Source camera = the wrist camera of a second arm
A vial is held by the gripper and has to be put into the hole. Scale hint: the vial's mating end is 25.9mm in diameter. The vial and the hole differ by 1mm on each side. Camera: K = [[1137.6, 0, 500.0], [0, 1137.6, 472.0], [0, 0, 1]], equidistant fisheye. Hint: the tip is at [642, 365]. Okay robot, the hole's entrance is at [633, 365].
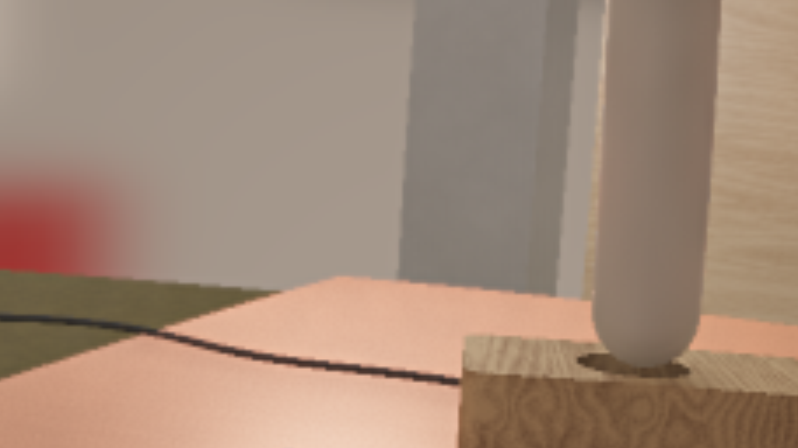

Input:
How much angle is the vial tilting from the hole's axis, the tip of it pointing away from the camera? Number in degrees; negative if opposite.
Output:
+1
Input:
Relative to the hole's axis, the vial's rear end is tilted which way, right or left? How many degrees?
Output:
Left, 1°
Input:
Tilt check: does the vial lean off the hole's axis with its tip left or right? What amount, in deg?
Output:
Right, 1°
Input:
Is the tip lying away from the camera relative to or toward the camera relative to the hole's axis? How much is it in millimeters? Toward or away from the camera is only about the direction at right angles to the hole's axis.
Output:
Hard to tell from this view: probably between 12.0 mm toward and 6.0 mm away. A closer look or another angle would help.
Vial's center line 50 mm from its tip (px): [656, 154]
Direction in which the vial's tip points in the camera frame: [-0.04, 0.95, 0.30]
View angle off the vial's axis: 78°
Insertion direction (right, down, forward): [-0.07, 0.95, 0.29]
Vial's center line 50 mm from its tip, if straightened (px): [661, 154]
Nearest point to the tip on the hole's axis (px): [633, 364]
